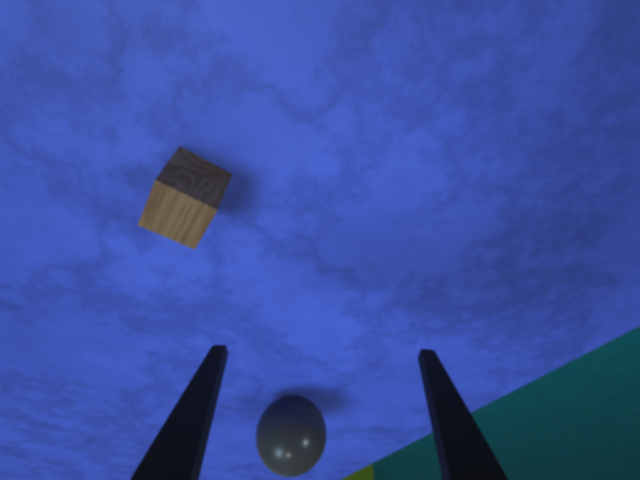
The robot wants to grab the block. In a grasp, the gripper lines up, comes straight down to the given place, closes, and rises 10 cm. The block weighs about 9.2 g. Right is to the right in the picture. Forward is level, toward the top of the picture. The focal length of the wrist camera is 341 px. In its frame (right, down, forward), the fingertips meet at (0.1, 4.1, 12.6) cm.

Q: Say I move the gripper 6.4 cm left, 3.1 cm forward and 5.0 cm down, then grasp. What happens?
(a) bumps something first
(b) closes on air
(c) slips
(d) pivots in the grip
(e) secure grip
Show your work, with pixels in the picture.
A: Open fingertips: (90, 199) and (257, 202)
Their height above the table: 1.1 cm
Way in: clear.
The fingers overlap it by 1.5 cm from their tips.
Width at the pads: 2.9 cm
Once gripped, the pads press on it about 10° from head-on.
Weight: about 9.2 g
Center of mass: (187, 198), 0.3 cm horizontally from the middle of where it's gripped
The pads can hold that.
Answer: e

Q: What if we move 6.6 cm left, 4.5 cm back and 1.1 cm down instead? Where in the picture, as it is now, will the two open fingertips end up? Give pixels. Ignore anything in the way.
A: (114, 375) and (259, 378)

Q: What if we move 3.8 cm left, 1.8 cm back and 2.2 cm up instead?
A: (117, 427) and (315, 432)
